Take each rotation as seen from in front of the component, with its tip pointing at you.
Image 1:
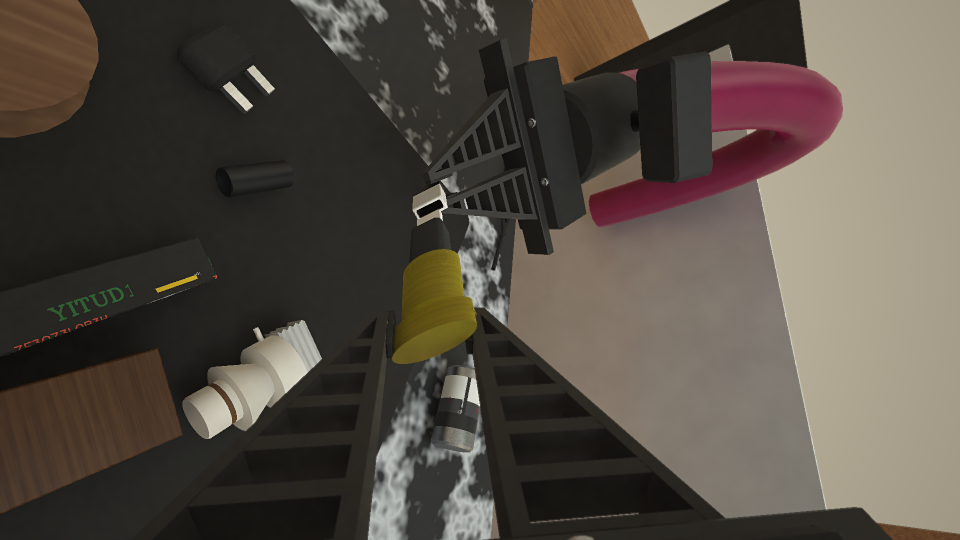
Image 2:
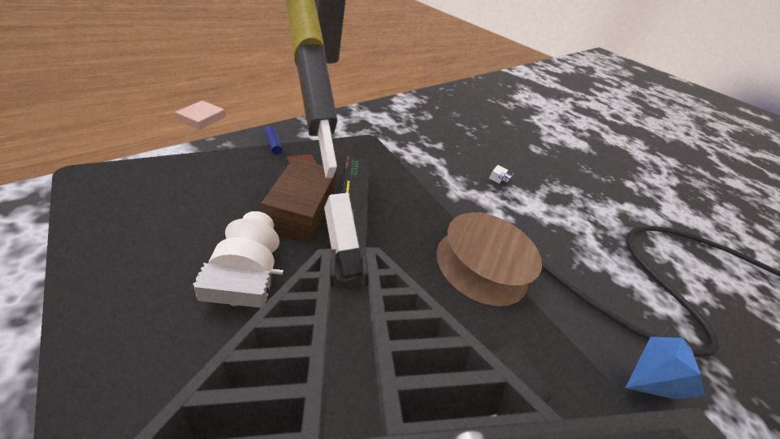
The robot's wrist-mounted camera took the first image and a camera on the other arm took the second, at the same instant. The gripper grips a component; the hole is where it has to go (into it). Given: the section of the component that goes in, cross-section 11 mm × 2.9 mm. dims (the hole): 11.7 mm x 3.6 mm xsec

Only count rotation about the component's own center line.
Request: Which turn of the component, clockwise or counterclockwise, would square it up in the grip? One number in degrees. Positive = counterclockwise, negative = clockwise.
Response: 27
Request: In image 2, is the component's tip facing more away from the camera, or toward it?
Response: toward
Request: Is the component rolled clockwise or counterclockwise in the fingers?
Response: clockwise
